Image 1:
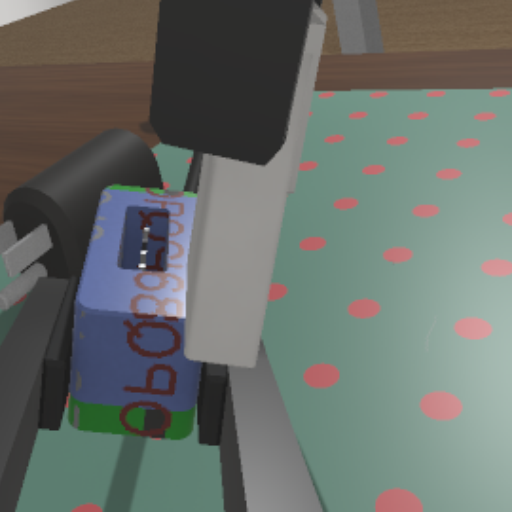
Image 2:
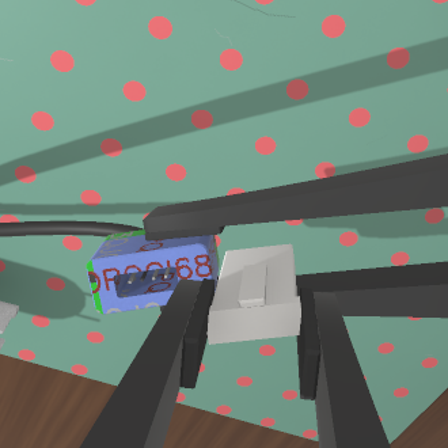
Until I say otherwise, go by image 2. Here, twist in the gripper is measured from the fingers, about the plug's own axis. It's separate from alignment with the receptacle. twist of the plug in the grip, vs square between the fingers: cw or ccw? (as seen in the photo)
ccw
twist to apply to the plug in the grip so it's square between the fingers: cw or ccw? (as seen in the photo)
cw
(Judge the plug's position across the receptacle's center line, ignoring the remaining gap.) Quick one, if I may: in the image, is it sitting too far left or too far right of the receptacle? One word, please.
right
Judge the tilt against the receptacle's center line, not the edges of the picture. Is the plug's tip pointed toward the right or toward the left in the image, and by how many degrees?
Toward the right, 2.9°
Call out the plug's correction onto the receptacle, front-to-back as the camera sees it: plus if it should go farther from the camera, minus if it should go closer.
+17.4 mm
